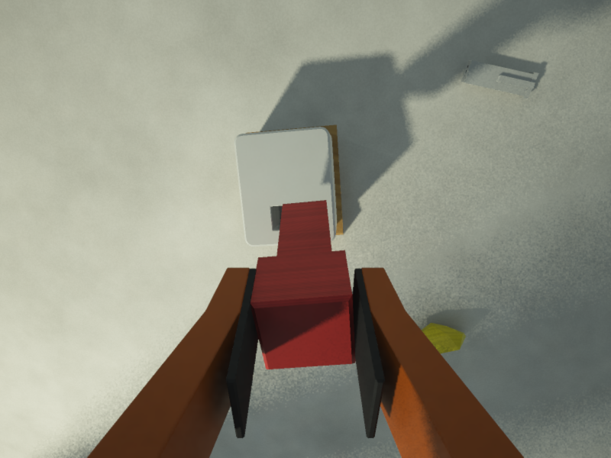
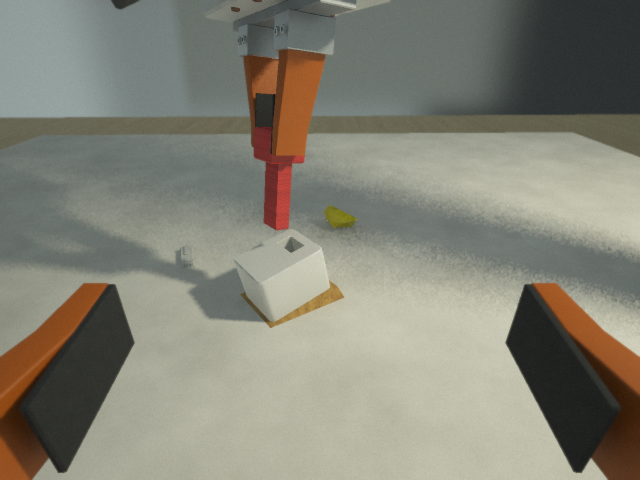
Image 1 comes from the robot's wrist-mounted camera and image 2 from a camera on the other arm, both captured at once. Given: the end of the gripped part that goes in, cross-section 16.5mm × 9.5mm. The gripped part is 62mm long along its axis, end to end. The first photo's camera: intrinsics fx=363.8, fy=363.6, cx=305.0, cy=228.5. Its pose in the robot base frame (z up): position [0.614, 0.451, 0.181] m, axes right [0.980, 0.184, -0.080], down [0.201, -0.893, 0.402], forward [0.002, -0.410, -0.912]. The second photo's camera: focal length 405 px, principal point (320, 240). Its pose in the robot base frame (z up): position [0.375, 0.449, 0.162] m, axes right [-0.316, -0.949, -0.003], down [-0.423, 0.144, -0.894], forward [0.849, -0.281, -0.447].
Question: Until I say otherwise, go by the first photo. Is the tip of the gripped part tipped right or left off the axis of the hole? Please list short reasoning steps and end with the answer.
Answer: Tip at (305, 212)
50 mm back along its center line: (305, 303)
If it were straight, that would be at (285, 243)
The difference has a component of 18.0 px right
At about 3.86 px/mm, that's 18.0 / 3.86 = 4.7 mm
Its back end leans asin(4.7 / 50) = 5° that way, so its tip points left
So: left
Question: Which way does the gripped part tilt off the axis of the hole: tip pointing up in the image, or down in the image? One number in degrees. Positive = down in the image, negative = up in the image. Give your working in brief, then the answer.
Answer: Tip at (305, 212)
50 mm back along its center line: (305, 303)
If it were straight, that would be at (285, 243)
The difference has a component of 63.5 px down in the image
At about 3.71 px/mm, that's 63.5 / 3.71 = 17.1 mm
Its back end leans asin(17.1 / 50) = 20° that way, so its tip points up in the image
So: -20
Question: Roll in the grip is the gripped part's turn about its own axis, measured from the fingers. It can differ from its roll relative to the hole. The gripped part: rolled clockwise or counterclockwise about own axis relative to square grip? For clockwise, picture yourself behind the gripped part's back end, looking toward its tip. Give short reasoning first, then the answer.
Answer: Across its tip, its midline runs from (285, 214) to (325, 210)
Square in the fingers, that would run from (285, 212) to (325, 212)
So it's rolled about 6° counterclockwise
So: counterclockwise
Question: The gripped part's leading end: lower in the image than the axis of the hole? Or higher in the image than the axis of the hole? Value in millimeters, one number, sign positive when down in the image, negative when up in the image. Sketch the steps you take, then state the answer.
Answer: Tip at (305, 212), hole at (291, 217)
Gap along the axis ≈ 12.9 mm
Pushed straight in, it lands at (308, 207)
Its miss has a component of 10.0 px up in the image
Scale that way ≈ 2.36 px/mm
Offset = 10.0 / 2.36 = 4.2 mm
So: -4.2
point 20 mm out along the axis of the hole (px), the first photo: (284, 226)
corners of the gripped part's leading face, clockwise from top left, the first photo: (284, 204), (324, 200), (326, 219), (287, 223)
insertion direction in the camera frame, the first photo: [0.10, -0.20, 0.98]
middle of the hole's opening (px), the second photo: (290, 244)
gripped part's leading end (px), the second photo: (275, 226)
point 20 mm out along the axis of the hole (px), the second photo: (283, 218)
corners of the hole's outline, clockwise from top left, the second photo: (277, 242), (290, 236), (304, 245), (291, 252)
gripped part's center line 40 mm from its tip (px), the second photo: (278, 165)
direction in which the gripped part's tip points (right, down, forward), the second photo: [-0.08, 0.94, 0.32]
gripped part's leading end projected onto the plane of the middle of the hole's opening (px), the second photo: (280, 242)
